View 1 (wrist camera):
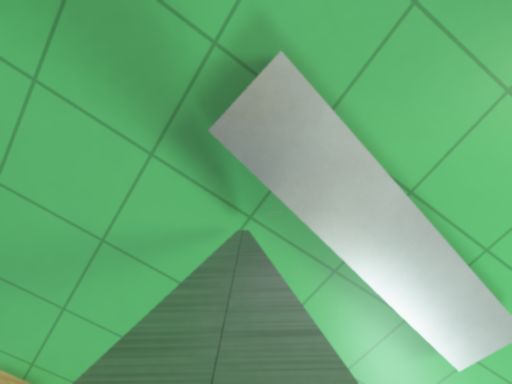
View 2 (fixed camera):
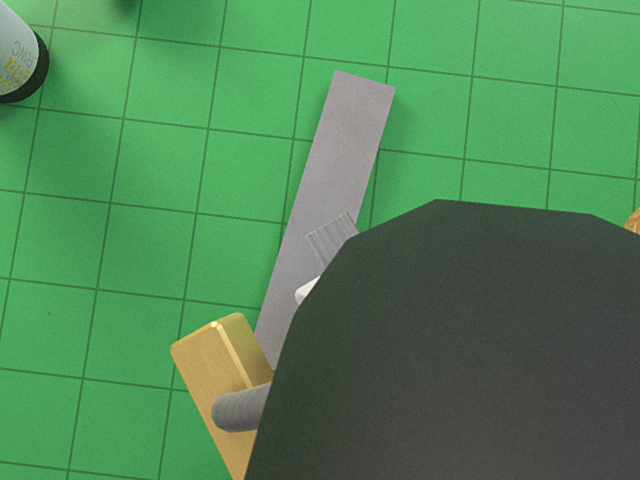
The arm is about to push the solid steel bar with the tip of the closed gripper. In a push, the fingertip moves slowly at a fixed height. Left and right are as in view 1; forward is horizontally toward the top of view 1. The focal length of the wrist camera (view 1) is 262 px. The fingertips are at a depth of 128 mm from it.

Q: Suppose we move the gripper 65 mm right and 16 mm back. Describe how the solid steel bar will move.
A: It slides along with almost no turn.

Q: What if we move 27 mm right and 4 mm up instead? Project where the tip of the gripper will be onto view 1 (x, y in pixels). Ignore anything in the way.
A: [299, 237]

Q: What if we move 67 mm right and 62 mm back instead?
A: [362, 331]

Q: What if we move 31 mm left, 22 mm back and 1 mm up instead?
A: [183, 272]

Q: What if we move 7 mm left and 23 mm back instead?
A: [230, 272]
